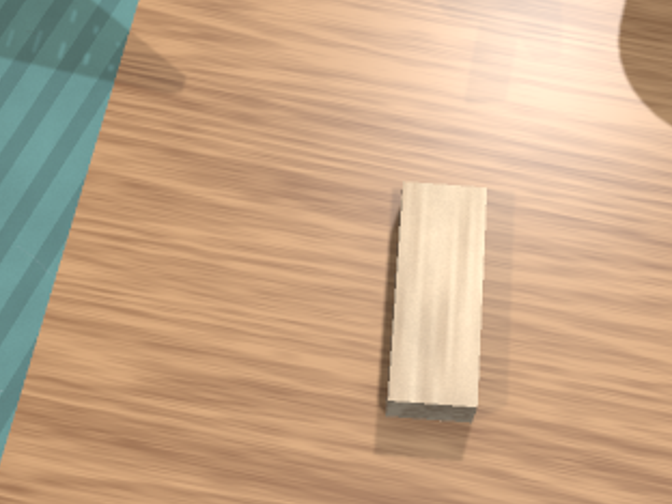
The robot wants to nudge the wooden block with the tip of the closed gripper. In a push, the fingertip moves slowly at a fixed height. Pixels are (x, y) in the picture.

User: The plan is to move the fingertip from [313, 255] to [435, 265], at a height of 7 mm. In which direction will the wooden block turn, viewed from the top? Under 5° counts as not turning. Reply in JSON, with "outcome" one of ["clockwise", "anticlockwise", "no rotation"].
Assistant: {"outcome": "clockwise"}
